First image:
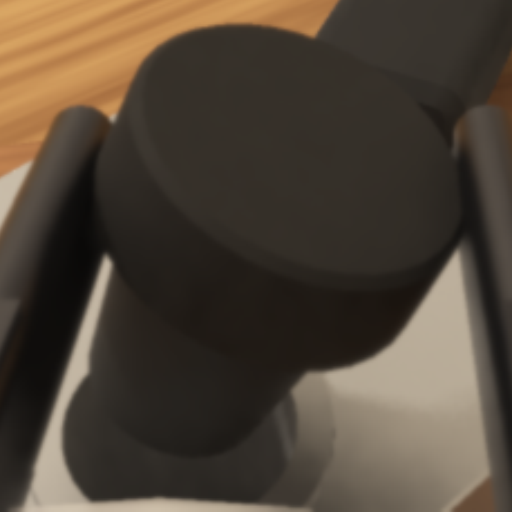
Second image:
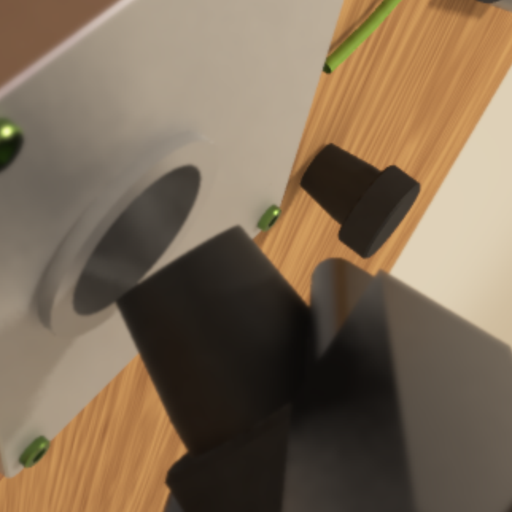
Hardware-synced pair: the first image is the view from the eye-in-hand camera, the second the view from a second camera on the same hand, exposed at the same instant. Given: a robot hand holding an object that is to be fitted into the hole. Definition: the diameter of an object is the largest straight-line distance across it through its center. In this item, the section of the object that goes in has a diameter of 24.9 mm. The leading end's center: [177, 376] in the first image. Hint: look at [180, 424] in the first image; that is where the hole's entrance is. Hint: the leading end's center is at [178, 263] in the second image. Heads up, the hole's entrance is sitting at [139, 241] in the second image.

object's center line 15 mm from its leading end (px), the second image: [237, 355]
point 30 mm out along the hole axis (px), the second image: [310, 376]
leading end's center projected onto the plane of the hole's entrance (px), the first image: [179, 409]
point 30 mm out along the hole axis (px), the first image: [168, 236]
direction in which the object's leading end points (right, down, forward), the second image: [-0.54, -0.84, -0.01]
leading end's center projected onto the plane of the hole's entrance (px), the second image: [146, 238]
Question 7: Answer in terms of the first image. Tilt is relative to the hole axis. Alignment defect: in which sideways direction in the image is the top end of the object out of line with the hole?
Right
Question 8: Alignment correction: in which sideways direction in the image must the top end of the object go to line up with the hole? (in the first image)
Left
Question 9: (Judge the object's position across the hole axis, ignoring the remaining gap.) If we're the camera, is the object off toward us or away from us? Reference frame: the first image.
away from us
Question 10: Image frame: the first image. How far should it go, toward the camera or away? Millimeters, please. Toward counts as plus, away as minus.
+1.9 mm
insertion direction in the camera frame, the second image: [-0.78, -0.60, 0.15]
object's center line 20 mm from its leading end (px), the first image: [244, 254]
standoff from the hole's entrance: 5.8 mm
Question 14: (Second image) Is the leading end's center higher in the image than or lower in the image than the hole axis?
higher
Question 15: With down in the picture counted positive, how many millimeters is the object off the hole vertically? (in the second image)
-0.9 mm
